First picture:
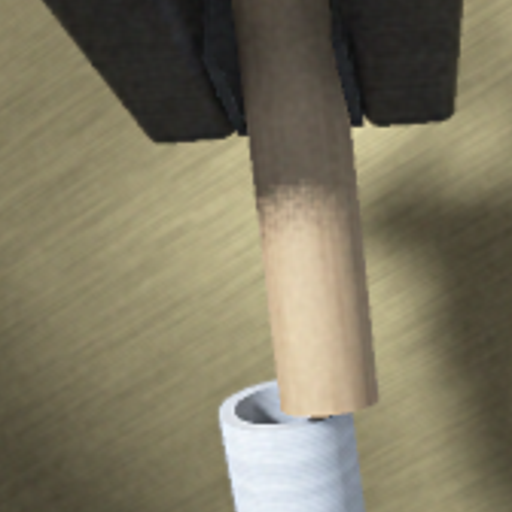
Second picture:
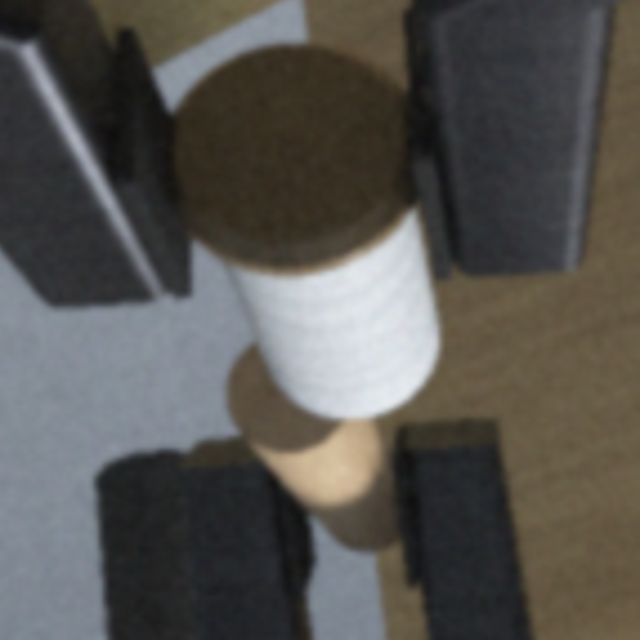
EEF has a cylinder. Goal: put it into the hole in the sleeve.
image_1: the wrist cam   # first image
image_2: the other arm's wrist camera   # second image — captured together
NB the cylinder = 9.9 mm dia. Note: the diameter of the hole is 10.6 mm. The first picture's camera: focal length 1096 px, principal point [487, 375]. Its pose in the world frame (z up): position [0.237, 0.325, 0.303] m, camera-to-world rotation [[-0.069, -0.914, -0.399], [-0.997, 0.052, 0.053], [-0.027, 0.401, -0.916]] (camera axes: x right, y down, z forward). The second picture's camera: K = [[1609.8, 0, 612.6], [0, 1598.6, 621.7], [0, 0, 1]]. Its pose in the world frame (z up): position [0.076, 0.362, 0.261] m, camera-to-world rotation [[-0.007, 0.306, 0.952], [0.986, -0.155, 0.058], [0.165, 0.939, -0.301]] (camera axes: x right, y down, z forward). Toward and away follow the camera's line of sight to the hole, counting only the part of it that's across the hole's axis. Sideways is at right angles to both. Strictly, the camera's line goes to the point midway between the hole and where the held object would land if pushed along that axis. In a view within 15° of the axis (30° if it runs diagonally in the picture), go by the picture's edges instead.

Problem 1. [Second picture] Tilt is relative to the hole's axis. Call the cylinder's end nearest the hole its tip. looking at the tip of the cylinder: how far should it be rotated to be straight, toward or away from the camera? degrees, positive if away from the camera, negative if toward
+10°
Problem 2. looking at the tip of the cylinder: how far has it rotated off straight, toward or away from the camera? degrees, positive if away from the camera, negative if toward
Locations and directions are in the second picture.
-10°
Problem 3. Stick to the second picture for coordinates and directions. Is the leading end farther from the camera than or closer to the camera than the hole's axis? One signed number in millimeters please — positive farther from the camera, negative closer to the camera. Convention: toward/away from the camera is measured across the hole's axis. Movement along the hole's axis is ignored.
-2
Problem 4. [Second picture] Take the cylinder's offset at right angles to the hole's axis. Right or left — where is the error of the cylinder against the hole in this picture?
Left
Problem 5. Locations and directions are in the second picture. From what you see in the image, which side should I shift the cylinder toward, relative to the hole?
The right
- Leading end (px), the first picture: [330, 404]
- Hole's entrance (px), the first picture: [285, 403]
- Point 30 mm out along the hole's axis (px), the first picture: [240, 116]
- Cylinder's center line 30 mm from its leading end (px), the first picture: [296, 102]
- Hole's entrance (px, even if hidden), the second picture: [351, 339]
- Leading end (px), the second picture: [289, 391]
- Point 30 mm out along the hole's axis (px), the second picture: [397, 482]
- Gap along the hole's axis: 1 mm
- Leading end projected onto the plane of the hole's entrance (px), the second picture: [286, 386]
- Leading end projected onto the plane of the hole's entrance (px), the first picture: [331, 413]
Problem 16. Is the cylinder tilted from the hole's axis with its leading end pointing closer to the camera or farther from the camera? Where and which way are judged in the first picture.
Closer
